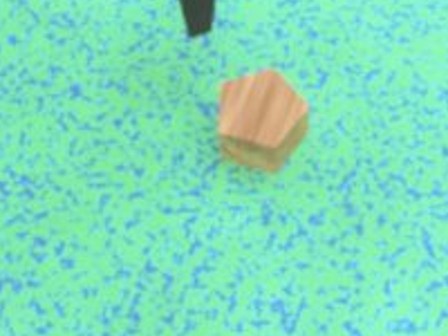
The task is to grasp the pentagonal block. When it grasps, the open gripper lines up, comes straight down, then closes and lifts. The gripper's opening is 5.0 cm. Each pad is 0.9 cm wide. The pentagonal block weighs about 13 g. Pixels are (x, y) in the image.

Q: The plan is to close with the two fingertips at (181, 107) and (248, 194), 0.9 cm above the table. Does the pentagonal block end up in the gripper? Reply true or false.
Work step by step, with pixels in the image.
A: Way in: clear.
The fingers overlap it by 1.3 cm from their tips.
They only catch its edge, so the first finger pushes it aside.
Answer: false
